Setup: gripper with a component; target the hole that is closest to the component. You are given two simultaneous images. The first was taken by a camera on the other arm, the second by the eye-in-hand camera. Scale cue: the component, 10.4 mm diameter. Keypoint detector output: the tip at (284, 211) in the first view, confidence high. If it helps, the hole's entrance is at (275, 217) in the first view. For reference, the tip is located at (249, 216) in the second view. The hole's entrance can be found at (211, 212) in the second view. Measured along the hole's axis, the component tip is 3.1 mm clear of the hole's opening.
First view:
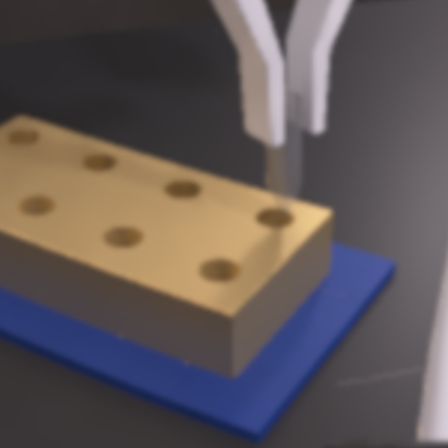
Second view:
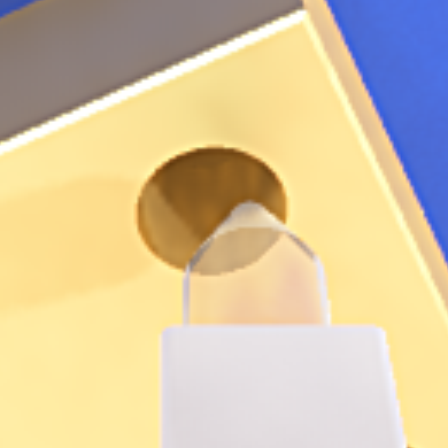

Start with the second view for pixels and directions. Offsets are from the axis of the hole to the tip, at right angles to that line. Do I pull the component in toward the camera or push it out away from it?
Push it out away from the camera, 1.2 mm.
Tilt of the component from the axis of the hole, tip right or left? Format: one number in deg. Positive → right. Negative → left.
3
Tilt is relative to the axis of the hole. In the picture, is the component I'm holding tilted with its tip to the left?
No
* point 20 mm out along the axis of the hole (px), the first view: (276, 159)
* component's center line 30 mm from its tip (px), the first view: (284, 119)
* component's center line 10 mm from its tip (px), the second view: (254, 291)
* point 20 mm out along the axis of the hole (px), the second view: (232, 368)
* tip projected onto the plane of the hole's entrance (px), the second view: (246, 194)
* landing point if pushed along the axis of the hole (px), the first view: (284, 220)
